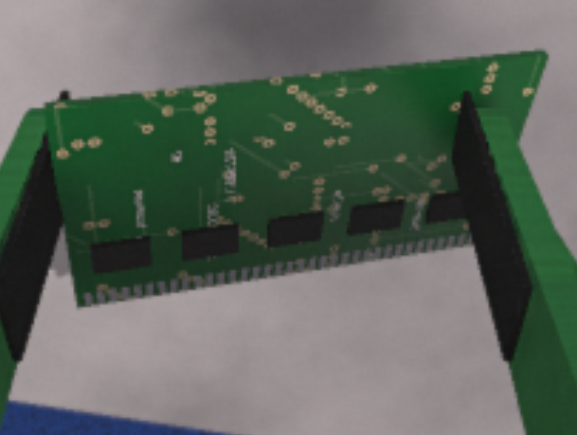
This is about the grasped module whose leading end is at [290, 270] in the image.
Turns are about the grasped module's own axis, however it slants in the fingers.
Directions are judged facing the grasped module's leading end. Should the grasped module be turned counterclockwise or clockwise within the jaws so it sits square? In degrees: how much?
13° counterclockwise

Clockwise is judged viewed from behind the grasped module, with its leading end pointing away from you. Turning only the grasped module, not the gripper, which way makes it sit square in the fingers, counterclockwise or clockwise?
Clockwise

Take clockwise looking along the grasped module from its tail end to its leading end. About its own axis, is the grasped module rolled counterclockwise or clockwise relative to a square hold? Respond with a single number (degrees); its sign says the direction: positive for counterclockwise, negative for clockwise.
13
